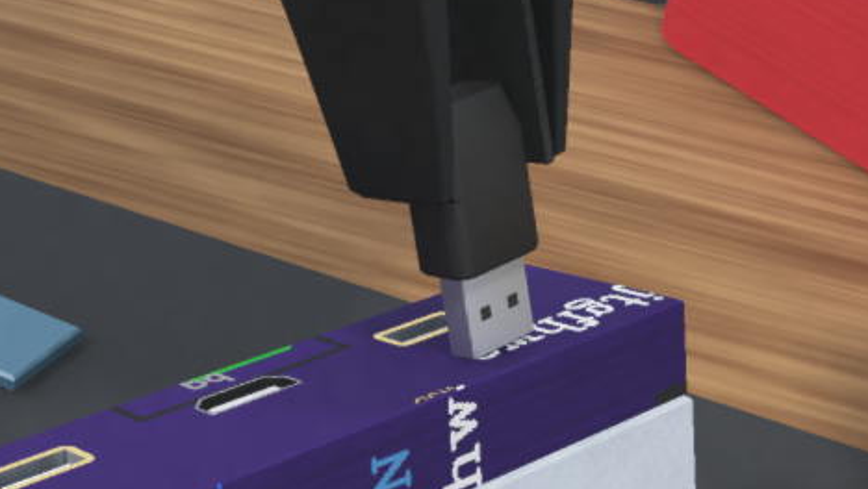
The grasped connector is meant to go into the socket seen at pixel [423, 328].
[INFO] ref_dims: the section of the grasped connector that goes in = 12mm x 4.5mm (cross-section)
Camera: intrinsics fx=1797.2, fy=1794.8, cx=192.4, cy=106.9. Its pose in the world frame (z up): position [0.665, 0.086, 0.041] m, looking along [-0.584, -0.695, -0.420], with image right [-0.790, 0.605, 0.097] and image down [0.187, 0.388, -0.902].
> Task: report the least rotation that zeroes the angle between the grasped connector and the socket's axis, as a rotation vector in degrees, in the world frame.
[-3, -4, -1]
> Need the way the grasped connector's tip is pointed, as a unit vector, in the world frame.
[-0.08, 0.34, -0.94]
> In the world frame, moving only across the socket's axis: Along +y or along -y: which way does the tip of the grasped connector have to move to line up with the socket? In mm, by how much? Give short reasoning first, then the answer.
Move right ≈ -9.5 mm, along [-0.71, 0.67, 0.21]
Move to the far side ≈ 9.5 mm, along [-0.70, -0.68, -0.21]
y: -9.5 × 0.67 + 9.5 × -0.68 = -12.8 mm
Answer: -y, 12.8 mm
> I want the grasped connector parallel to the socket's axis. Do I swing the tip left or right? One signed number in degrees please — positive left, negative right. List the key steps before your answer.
Tip at [493, 343]
30 mm back along its center line: [460, 132]
If it were straight, that would be at [481, 129]
The difference has a component of 21.8 px left
At about 7.61 px/mm, that's 21.8 / 7.61 = 2.9 mm
Its rear end leans asin(2.9 / 30) = 6° that way, so its tip points right
Answer: 6
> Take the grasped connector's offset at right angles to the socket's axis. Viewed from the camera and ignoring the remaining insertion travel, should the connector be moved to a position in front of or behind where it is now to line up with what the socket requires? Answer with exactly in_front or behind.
behind
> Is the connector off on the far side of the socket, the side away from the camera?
No
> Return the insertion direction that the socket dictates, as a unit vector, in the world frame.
[0.00, 0.29, -0.96]
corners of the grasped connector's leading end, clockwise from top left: [450, 355], [511, 326], [535, 331], [474, 361]
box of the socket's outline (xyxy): [379, 314, 466, 343]
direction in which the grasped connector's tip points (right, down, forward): [0.18, 0.96, 0.20]
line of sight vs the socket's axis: 71°
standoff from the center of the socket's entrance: 0.7 mm
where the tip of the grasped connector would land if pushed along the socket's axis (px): [493, 348]
